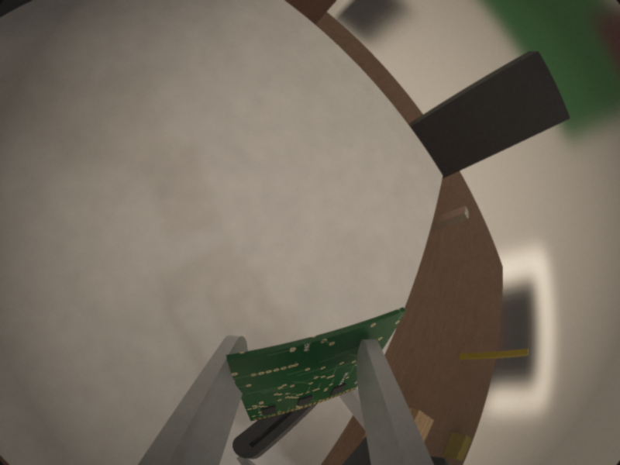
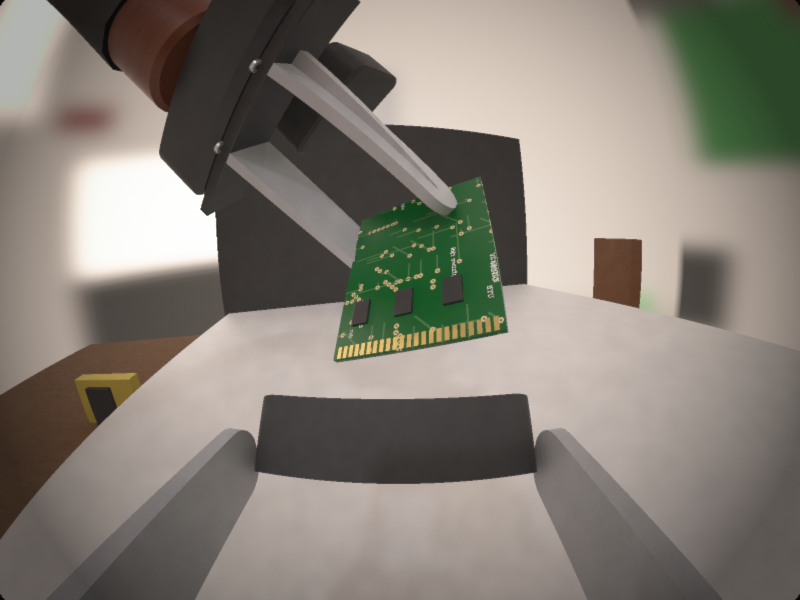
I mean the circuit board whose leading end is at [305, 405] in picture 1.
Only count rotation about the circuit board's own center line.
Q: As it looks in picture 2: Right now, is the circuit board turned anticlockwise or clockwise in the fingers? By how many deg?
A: Clockwise, 23°
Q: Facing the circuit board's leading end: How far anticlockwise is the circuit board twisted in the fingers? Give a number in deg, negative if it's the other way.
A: -23
